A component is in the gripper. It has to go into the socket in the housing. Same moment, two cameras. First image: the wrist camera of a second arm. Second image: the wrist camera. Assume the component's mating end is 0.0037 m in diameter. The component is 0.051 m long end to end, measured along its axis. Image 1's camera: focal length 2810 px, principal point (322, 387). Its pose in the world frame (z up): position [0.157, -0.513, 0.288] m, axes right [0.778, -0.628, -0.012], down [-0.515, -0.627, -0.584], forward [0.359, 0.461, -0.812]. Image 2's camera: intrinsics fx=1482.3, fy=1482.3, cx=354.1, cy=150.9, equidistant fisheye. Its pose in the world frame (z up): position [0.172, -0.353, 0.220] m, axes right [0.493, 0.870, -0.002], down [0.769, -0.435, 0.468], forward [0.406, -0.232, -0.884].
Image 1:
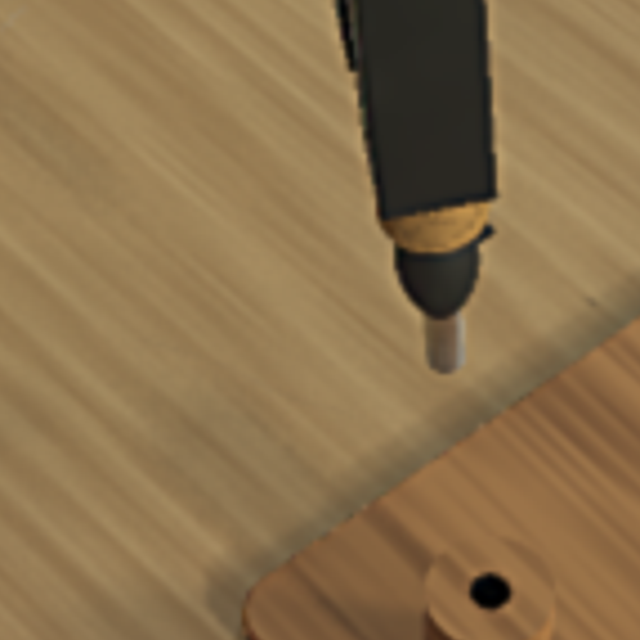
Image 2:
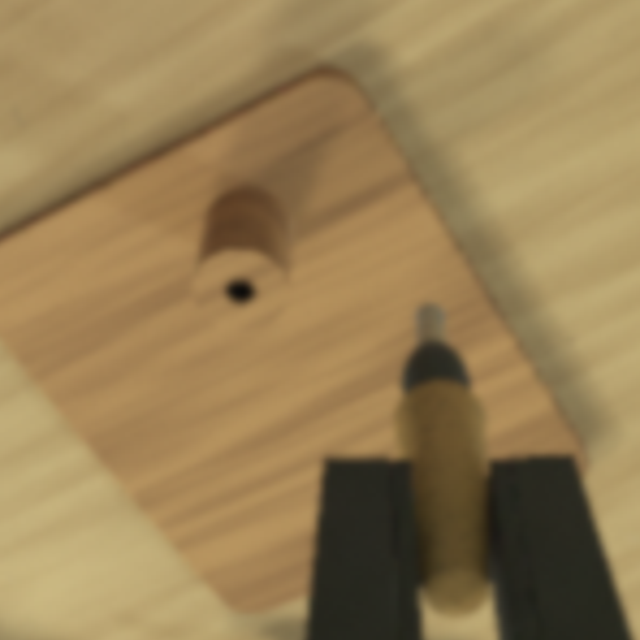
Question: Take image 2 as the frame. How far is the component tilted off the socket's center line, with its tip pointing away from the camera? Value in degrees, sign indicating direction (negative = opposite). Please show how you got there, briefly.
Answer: Tip at (428, 315)
50 mm back along its center line: (455, 583)
If it were straight, that would be at (449, 612)
The difference has a component of 28.3 px towards the camera
At about 7.51 px/mm, that's 28.3 / 7.51 = 3.8 mm
Its back end leans asin(3.8 / 50) = 4° that way, so its tip points away from the camera
=> 4
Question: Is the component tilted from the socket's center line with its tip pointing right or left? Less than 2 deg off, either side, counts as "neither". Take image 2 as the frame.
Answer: neither
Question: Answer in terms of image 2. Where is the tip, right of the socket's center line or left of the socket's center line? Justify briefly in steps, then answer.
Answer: Tip at (428, 315), socket at (240, 291)
Gap along the axis ≈ 5.0 mm
Pushed straight in, it lands at (427, 292)
Its miss has a component of 186.8 px right
Scale that way ≈ 8.09 px/mm
Offset = 186.8 / 8.09 = 23.1 mm
=> right
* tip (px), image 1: (445, 359)
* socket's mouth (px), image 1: (490, 591)
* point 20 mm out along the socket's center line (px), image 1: (498, 469)
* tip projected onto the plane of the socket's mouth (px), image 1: (444, 389)
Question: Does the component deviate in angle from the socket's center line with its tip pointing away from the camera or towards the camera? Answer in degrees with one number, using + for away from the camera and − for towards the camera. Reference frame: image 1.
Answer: 1
